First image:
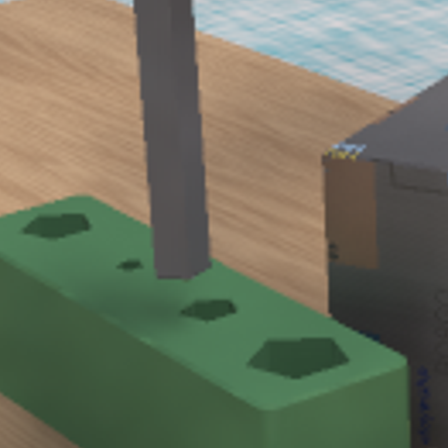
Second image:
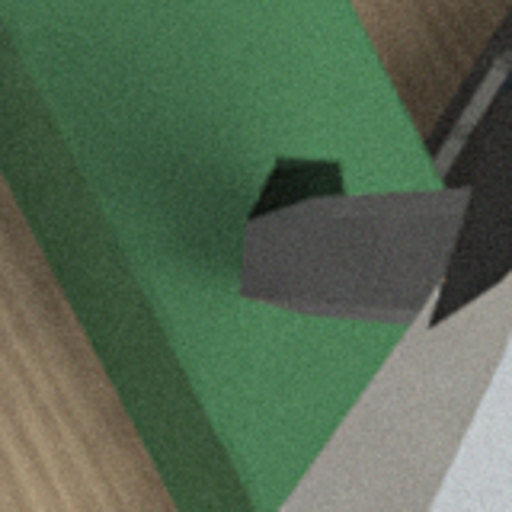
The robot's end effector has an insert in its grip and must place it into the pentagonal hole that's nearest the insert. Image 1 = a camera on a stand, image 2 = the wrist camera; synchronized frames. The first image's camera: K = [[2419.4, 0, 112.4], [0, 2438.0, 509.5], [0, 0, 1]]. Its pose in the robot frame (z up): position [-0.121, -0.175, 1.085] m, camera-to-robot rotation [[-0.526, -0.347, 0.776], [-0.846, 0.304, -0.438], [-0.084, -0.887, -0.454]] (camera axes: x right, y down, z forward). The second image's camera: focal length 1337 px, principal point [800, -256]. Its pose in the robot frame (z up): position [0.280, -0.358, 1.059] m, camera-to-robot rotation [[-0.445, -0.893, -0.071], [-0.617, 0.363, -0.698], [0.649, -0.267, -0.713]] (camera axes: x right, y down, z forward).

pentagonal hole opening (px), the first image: [209, 308]
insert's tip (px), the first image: [180, 271]
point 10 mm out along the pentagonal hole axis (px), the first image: [206, 260]
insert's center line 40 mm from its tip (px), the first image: [165, 66]
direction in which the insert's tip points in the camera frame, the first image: [0.08, 0.89, 0.45]
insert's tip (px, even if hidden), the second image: [289, 256]
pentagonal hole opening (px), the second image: [303, 205]
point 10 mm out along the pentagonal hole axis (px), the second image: [339, 203]
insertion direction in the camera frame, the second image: [-0.65, 0.27, 0.71]
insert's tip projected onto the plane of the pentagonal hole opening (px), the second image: [253, 255]
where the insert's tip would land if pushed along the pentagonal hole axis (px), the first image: [184, 320]

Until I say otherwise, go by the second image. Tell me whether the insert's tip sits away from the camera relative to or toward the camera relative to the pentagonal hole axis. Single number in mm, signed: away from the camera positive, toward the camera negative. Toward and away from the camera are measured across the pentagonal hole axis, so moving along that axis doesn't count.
-5

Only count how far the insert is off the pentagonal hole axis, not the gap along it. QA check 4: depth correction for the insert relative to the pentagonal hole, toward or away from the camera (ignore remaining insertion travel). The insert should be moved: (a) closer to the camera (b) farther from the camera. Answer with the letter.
b

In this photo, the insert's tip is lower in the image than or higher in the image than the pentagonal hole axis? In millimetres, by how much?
lower, 5 mm

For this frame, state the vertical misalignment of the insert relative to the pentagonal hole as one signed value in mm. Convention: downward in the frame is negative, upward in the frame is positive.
-5 mm

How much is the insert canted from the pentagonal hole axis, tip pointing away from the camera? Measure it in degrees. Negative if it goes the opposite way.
0

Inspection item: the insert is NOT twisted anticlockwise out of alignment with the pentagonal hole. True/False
False

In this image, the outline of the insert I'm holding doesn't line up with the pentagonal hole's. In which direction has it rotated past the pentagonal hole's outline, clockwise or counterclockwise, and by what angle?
Counterclockwise, 22°.

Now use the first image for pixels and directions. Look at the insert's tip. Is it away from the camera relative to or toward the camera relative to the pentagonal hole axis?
toward

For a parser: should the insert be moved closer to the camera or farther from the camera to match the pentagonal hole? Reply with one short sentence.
It should be moved farther from the camera.
